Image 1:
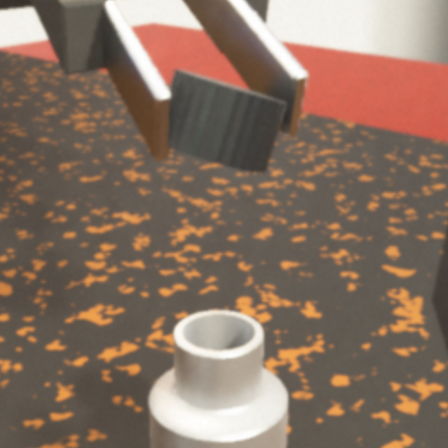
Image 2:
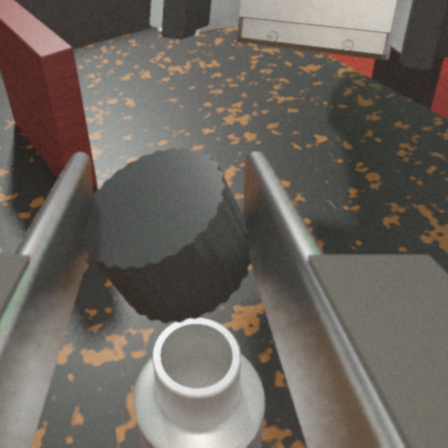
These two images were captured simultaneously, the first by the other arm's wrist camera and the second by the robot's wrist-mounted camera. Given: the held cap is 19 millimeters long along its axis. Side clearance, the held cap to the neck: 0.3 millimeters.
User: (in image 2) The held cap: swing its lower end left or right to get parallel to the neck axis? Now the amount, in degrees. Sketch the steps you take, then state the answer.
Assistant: Lower end at (185, 259)
10 mm back along its center line: (167, 230)
If it were straight, that would be at (183, 225)
The difference has a component of 16.5 px left
At about 4.93 px/mm, that's 16.5 / 4.93 = 3.3 mm
Its top leans asin(3.3 / 10) = 19° that way, so its lower end points right
=> left, 19 degrees
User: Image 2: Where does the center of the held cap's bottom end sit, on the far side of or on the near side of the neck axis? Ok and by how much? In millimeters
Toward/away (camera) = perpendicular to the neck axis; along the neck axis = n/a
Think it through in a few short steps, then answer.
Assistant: Image 2: lower end at (185, 259), neck at (196, 354)
Image 1: lower end at (210, 154), neck at (218, 331)
Let g be the gap along the axis, d the offset away from image 2's camera, and s the offset to the right in image 2
s ≈ -1.3 mm
In image 2 it looks 19.1 mm out along the axis: 0.55 g + 0.84 d + 0.01 s = 19.1
In image 1 it looks 46.0 mm out along the axis: 0.86 g - 0.46 d - 0.19 s = 46.0
Solving: g = 48.4 mm, d = -8.9 mm
=> near side, 8.9 mm
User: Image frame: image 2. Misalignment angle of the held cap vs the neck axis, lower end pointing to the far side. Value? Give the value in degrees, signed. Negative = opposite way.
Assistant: +3
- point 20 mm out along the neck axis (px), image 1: (218, 266)
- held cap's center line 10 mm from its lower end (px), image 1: (221, 118)
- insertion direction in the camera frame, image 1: [-0.01, 0.92, 0.38]
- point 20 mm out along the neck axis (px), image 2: (193, 309)
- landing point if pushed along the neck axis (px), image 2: (192, 383)
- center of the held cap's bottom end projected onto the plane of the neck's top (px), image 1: (211, 316)
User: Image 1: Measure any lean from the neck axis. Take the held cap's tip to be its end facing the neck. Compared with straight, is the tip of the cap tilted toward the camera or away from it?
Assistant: The tip is tilted 11° toward the camera.
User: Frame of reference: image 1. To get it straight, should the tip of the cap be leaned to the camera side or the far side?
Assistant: Lean it 11° to the far side.
